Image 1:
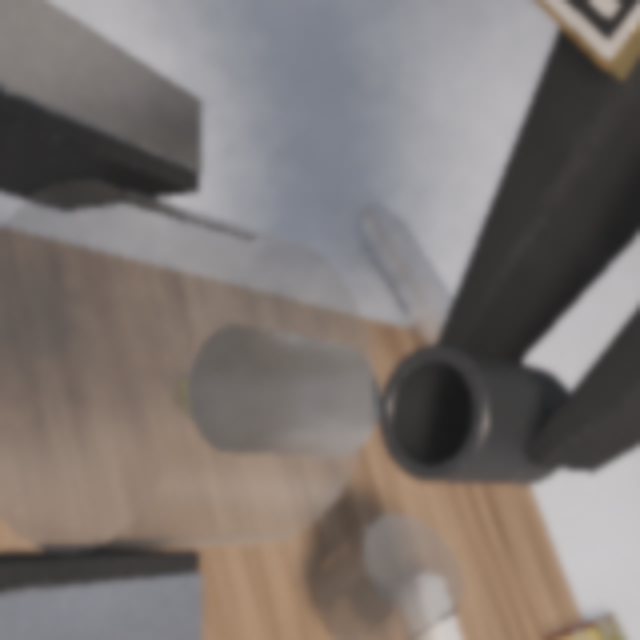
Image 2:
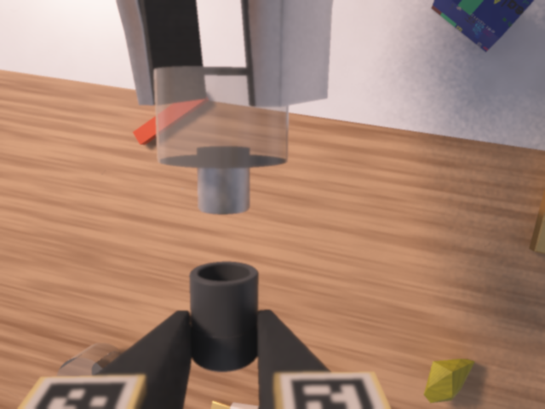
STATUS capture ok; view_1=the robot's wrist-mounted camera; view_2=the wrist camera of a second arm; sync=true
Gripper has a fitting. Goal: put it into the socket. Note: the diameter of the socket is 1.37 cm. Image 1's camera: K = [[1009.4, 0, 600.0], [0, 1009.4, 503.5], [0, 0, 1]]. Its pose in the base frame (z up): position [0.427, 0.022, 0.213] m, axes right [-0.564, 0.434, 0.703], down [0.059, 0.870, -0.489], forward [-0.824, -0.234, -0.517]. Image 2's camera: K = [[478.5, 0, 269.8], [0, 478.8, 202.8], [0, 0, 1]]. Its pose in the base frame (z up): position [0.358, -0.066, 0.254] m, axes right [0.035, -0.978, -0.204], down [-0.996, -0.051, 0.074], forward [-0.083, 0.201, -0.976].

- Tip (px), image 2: (224, 209)
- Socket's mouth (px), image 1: (429, 413)
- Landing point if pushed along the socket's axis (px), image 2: (224, 271)
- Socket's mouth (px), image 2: (224, 271)
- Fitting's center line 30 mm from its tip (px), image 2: (222, 88)
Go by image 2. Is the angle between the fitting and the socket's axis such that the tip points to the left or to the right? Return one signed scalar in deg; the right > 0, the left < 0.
0
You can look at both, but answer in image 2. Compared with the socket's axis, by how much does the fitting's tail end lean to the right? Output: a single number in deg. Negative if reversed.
0
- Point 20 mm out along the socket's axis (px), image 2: (223, 196)
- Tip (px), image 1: (338, 402)
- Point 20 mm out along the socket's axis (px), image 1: (320, 399)
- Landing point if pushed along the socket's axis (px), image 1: (428, 413)
